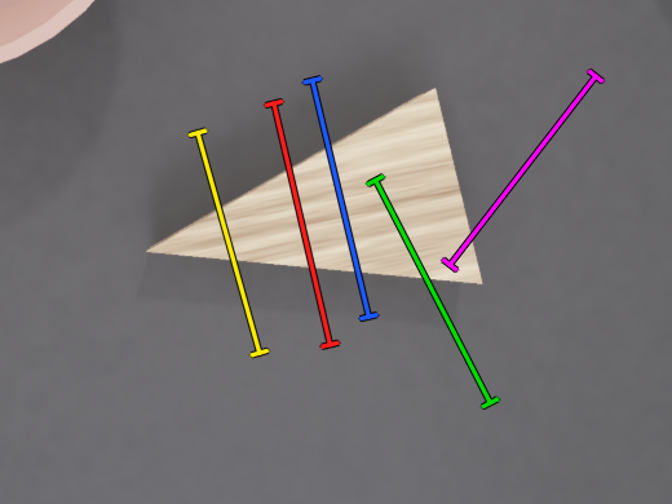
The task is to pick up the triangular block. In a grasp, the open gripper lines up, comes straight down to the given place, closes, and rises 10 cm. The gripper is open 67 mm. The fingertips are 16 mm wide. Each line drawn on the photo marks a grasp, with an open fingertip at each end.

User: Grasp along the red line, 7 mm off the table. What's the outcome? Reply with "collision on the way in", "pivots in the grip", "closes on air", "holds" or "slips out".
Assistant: holds
